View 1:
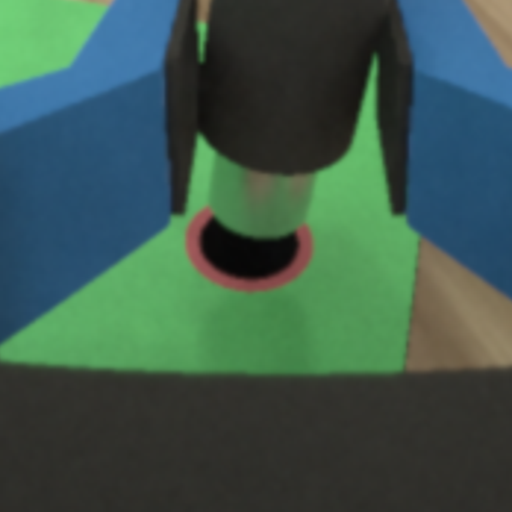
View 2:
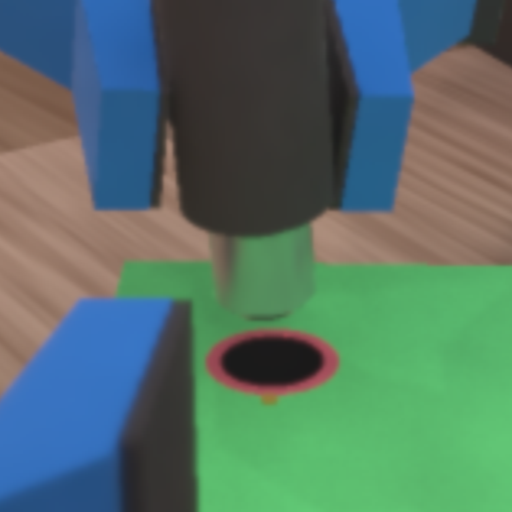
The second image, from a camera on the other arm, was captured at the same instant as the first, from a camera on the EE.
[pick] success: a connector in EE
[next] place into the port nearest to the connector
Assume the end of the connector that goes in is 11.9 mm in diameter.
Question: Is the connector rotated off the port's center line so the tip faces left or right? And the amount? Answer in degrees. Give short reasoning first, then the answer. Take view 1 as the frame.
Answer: Tip at (256, 211)
20 mm back along its center line: (283, 78)
If it were straight, that would be at (266, 84)
The difference has a component of 16.9 px right
At about 9.53 px/mm, that's 16.9 / 9.53 = 1.8 mm
Its back end leans asin(1.8 / 20) = 5° that way, so its tip points left
Answer: 5° left
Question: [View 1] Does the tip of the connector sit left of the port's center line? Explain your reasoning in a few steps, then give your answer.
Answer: Tip at (256, 211), port at (249, 241)
Gap along the axis ≈ 7.2 mm
Pushed straight in, it lands at (253, 250)
Its miss has a component of 5.1 px right
Scale that way ≈ 8.23 px/mm
Offset = 5.1 / 8.23 = 0.6 mm
Answer: no
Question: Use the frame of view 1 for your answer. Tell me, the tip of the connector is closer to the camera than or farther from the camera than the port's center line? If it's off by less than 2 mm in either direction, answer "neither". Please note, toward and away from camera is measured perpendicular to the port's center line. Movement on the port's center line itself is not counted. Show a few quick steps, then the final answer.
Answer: View 1: tip at (256, 211), port at (249, 241)
View 2: tip at (266, 301), port at (272, 361)
Let g be the gap along the axis, d the offset away from view 1's camera, and s the offset to the right in view 1
s ≈ 0.6 mm
In view 1 it looks 3.7 mm out along the axis: 0.65 g + 0.76 d = 3.7
In view 2 it looks 6.9 mm out along the axis: 0.87 g - 0.49 d - 0.06 s = 6.9
Solving: g = 7.2 mm, d = -1.3 mm
Answer: neither
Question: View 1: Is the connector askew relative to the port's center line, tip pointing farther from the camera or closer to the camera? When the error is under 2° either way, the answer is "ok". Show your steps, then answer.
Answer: If it were straight, the connector would be seen about 42° from end-on
It's seen about 46° from end-on
Its back end leans 46 - 42 = 4° farther from the camera, so its tip points closer to the camera
Answer: closer
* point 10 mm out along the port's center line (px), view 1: (253, 187)
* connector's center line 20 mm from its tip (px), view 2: (253, 151)
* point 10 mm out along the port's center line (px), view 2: (273, 285)
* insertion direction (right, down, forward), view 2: [-0.04, 0.94, 0.35]
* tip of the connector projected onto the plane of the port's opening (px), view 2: (266, 355)
